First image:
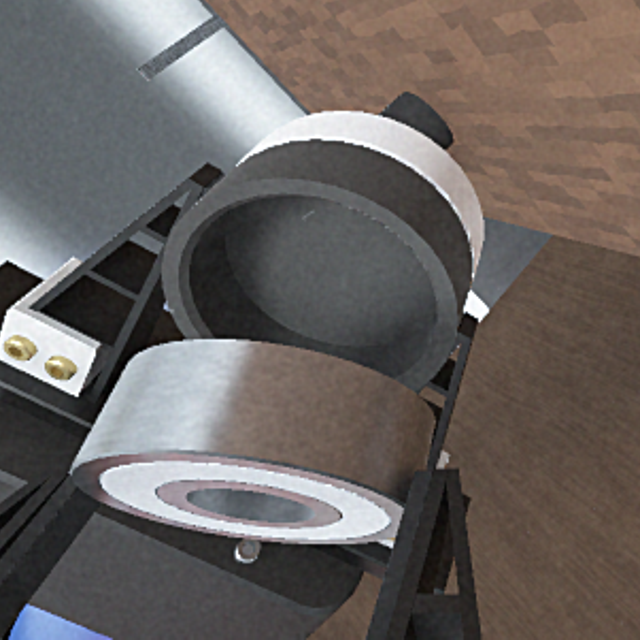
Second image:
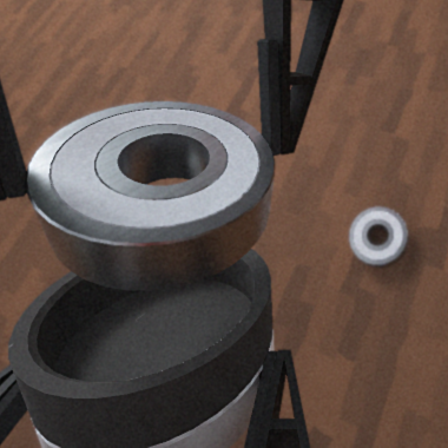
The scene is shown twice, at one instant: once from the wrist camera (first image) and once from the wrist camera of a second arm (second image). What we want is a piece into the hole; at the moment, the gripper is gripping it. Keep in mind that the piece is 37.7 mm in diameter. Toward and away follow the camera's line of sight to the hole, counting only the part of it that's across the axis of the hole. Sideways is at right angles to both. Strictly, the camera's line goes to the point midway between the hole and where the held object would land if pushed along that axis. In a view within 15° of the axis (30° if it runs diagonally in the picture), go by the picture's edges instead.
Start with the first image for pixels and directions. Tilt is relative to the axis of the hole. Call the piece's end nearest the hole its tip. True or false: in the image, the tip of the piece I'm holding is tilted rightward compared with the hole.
False
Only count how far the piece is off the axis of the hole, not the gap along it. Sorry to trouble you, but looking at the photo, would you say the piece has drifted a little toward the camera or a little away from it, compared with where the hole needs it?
toward
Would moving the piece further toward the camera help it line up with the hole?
No
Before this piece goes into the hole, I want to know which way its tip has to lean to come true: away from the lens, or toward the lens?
Away from the lens
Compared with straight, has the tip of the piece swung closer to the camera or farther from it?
closer
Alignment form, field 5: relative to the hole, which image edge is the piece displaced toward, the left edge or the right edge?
Right edge
